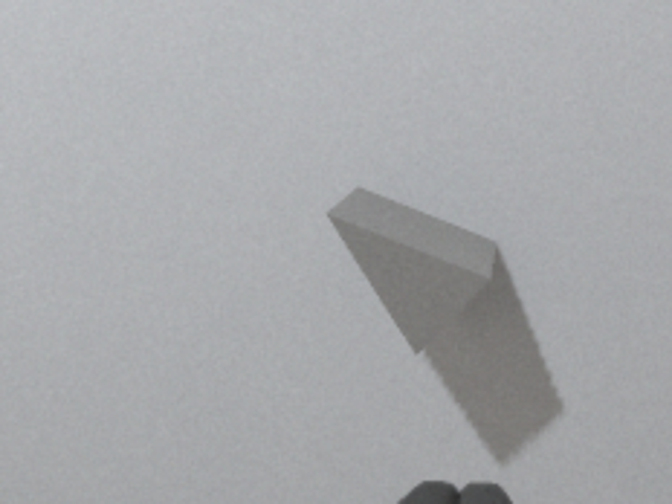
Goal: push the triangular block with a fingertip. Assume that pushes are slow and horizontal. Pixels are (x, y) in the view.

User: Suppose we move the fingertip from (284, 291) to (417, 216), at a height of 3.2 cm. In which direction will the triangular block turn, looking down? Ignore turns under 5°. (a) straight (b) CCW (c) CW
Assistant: c
